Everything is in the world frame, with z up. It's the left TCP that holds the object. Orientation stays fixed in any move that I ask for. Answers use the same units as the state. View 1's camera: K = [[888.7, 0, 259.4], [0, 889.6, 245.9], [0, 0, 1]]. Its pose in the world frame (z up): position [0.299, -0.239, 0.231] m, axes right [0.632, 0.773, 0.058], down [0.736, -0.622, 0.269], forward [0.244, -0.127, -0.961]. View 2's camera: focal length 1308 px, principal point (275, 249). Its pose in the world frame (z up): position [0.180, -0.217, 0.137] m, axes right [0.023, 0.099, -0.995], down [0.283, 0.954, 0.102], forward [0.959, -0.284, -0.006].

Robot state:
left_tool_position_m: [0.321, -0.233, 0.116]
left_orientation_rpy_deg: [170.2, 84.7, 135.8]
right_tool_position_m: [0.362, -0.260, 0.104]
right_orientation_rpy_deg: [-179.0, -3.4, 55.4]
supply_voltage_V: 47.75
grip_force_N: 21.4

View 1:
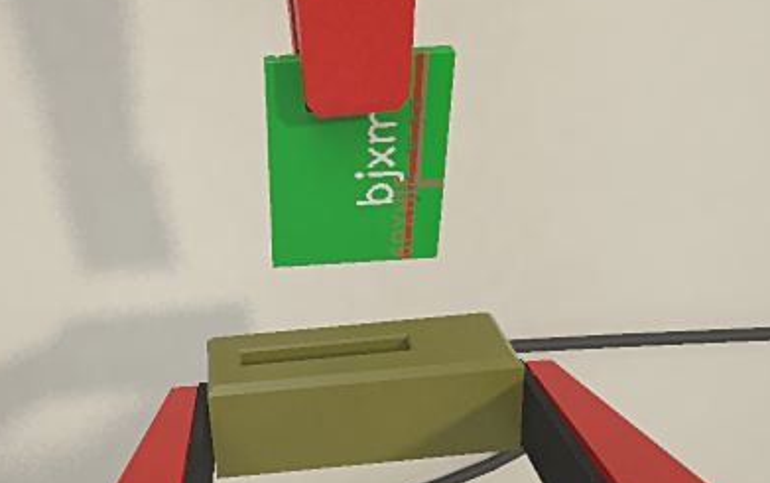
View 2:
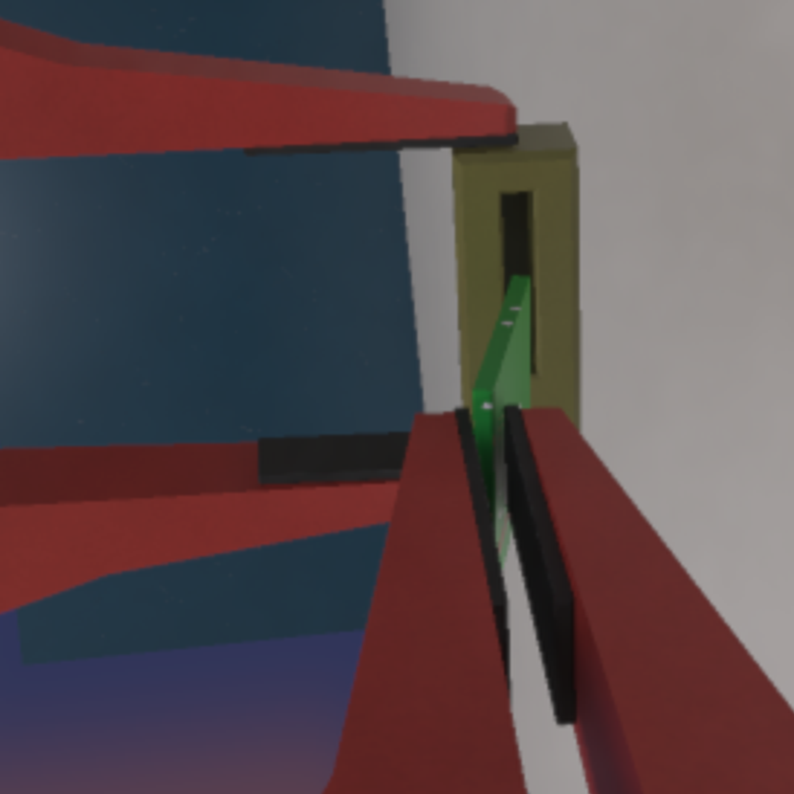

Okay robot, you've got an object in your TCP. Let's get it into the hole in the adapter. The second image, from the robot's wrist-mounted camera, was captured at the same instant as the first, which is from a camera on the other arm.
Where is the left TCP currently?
[0.321, -0.233, 0.116]
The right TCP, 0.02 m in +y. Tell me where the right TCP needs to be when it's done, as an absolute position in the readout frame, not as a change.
[0.362, -0.240, 0.104]
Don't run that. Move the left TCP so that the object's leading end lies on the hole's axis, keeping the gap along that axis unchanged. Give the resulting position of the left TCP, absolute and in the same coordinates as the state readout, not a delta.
[0.318, -0.237, 0.115]
